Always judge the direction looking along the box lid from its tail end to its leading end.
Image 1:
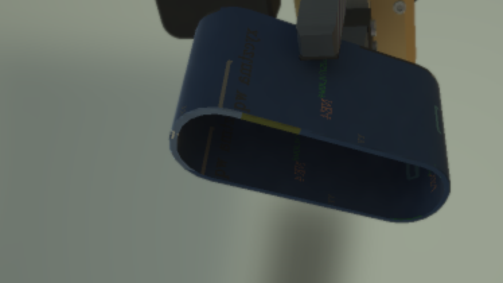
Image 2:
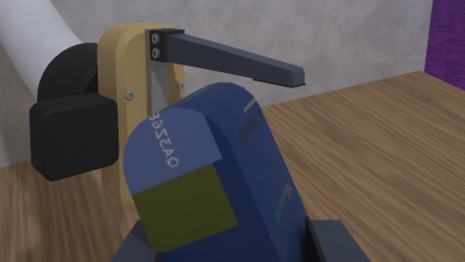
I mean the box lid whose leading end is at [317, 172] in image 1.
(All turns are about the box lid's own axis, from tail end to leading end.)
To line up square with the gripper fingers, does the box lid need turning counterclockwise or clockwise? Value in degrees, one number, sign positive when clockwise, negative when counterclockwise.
+24.6
